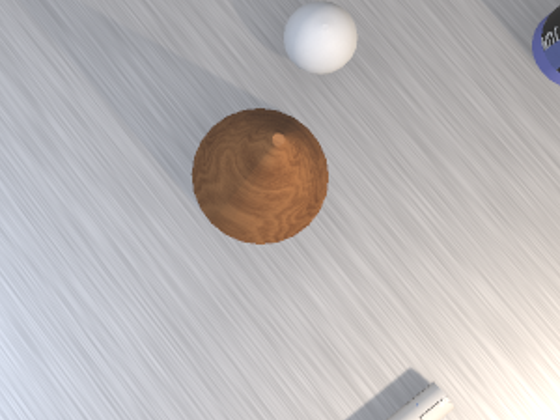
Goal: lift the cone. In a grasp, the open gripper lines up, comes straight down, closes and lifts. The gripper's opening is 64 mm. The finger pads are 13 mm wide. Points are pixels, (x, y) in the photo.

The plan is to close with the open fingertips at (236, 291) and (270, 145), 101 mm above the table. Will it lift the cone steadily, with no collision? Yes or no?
No
